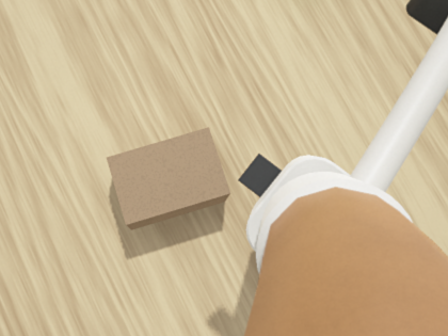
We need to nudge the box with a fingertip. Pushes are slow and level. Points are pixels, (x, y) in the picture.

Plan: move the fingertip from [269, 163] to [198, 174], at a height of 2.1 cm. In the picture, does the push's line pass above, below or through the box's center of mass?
Through it

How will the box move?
It slides along with almost no turn.
